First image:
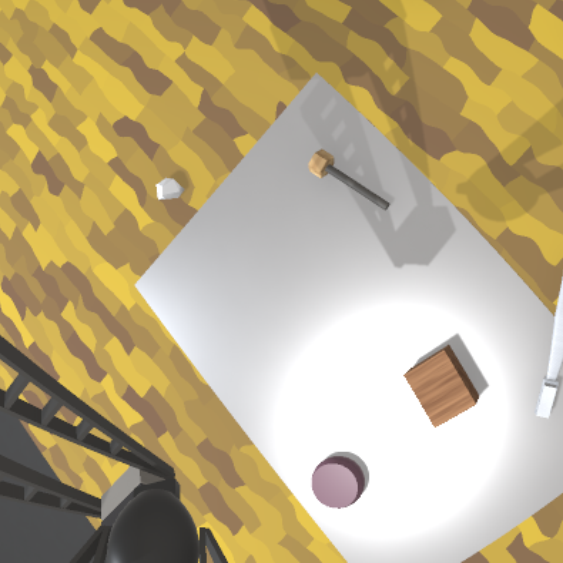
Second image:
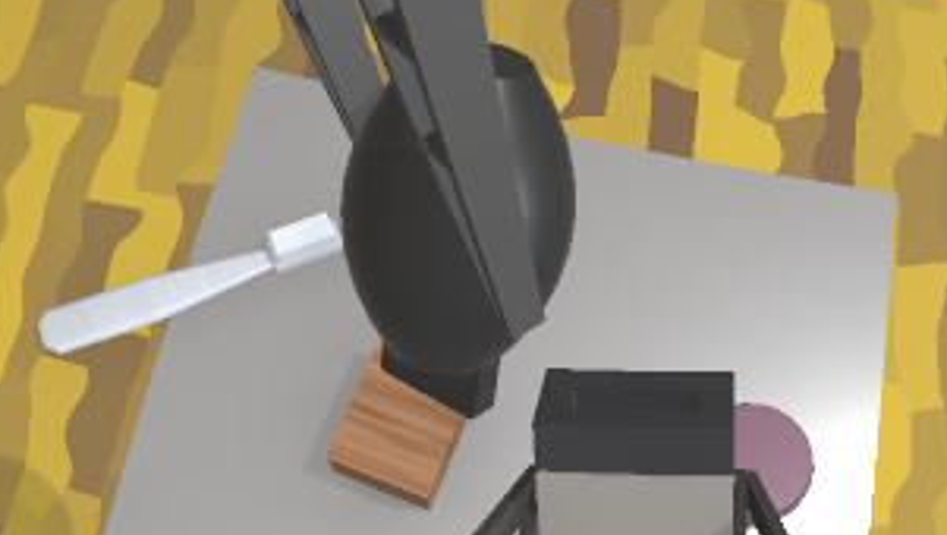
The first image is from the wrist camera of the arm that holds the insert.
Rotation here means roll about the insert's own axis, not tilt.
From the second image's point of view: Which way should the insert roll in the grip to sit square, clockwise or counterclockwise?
Clockwise
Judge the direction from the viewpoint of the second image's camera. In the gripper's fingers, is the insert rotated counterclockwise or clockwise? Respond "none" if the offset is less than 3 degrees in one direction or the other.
Counterclockwise
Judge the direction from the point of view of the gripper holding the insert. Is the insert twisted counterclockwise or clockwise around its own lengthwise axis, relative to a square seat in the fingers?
Counterclockwise
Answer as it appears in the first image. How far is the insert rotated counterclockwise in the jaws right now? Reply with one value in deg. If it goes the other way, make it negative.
24
